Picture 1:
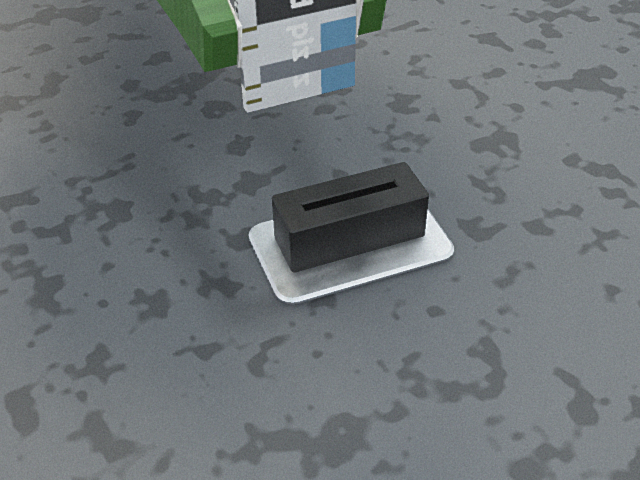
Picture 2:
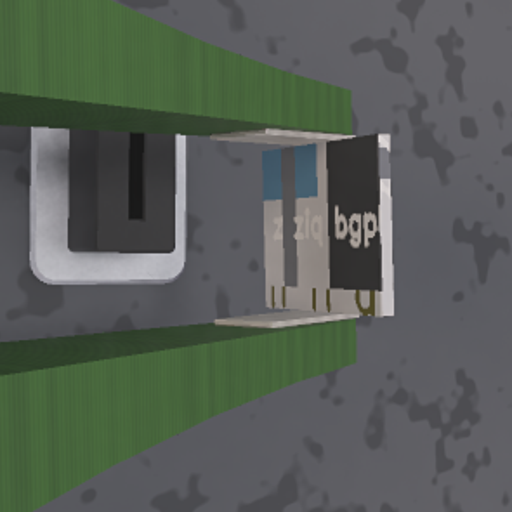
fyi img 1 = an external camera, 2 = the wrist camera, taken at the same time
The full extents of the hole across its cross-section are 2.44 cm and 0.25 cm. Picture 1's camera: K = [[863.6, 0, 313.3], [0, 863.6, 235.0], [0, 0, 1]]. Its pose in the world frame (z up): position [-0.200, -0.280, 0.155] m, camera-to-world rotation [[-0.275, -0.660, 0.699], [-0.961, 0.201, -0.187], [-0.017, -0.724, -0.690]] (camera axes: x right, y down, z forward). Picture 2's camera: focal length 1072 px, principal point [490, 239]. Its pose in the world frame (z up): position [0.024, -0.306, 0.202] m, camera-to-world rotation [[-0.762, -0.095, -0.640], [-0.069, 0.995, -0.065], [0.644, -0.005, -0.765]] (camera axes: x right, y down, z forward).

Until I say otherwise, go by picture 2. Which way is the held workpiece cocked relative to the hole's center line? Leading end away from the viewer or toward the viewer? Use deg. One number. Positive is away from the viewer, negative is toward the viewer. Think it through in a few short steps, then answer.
Leading end at [269, 229]
30 mm back along its center line: [377, 225]
If it were straight, that would be at [379, 226]
The difference has a component of 1.1 px toward the viewer
At about 6.27 px/mm, that's 1.1 / 6.27 = 0.2 mm
Its back end leans asin(0.2 / 30) = 0° that way
So: 0
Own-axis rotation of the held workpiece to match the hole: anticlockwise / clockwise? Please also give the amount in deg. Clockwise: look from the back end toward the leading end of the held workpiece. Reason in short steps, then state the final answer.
Across its leading end, its midline runs from [267, 151] to [271, 306]
Matched to the hole, that would run from [270, 151] to [268, 307]
So it's rolled about 2° anticlockwise
So: Clockwise, 2°
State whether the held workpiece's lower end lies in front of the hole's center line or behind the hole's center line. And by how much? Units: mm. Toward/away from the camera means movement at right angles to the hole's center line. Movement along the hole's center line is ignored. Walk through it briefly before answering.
Picture 2: leading end at [269, 229], hole at [137, 149]
Picture 1: leading end at [299, 97], hole at [350, 194]
Let g be the gap along the axis, d the offset away from picture 2's camera, and s the offset downward in picture 2
s ≈ 15.1 mm
In picture 2 it looks 16.5 mm out along the axis: 0.38 g + 0.92 d - 0.09 s = 16.5
In picture 1 it looks 20.1 mm out along the axis: 0.76 g - 0.56 d - 0.34 s = 20.1
Solving: g = 36.4 mm, d = 4.4 mm
So: Behind, 4.4 mm
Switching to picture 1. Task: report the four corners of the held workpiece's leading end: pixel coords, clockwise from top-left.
[243, 108], [350, 81], [354, 86], [246, 113]
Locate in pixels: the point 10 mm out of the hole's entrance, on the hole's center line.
[350, 162]
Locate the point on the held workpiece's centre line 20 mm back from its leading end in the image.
[297, 9]
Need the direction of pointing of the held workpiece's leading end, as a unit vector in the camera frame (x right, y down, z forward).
[0.02, 0.73, 0.68]
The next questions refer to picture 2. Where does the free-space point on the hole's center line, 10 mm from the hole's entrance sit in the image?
[160, 145]
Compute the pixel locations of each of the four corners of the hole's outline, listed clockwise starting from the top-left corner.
[131, 80], [145, 81], [143, 218], [130, 218]
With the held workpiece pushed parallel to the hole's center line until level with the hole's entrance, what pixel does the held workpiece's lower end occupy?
[171, 231]
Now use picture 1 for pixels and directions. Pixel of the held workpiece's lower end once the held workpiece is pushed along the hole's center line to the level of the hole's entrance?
[304, 226]
